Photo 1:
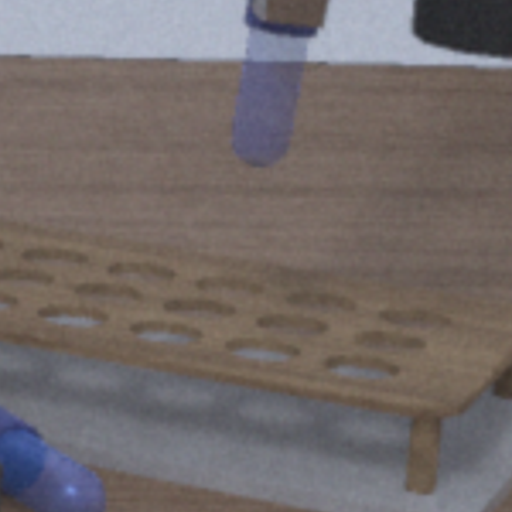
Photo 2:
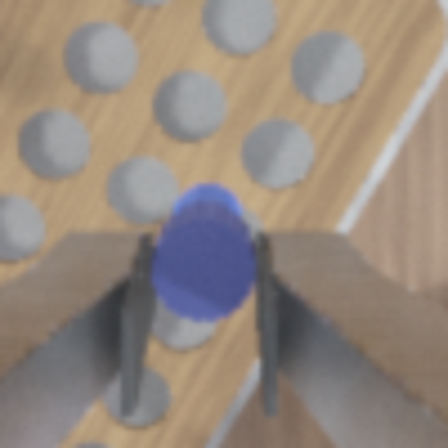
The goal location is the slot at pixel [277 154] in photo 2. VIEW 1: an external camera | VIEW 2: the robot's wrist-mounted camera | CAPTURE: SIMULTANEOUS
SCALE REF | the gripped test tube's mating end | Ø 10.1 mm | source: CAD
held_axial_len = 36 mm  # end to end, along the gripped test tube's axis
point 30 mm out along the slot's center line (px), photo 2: [285, 203]
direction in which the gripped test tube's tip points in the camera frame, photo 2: [0.00, -0.13, 0.99]
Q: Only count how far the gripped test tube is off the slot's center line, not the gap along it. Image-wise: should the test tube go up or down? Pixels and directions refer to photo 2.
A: Up
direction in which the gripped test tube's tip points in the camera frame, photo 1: [-0.14, 0.96, 0.23]
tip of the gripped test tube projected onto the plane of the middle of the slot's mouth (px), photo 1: [241, 329]
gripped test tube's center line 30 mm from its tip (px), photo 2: [204, 258]
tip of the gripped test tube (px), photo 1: [255, 165]
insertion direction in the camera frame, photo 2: [0.00, -0.22, 0.98]
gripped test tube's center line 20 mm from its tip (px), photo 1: [275, 53]
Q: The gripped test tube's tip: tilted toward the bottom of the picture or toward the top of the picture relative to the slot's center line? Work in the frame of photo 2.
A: down
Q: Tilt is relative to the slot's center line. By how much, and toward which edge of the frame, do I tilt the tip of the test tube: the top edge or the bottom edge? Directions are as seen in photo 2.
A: 5° toward the top edge
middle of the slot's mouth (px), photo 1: [262, 348]
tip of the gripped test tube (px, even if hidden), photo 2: [208, 210]
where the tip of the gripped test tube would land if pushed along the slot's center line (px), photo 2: [211, 162]
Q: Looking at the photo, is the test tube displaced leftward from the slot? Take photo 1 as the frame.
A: Yes
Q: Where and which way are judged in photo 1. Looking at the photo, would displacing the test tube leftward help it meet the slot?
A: No
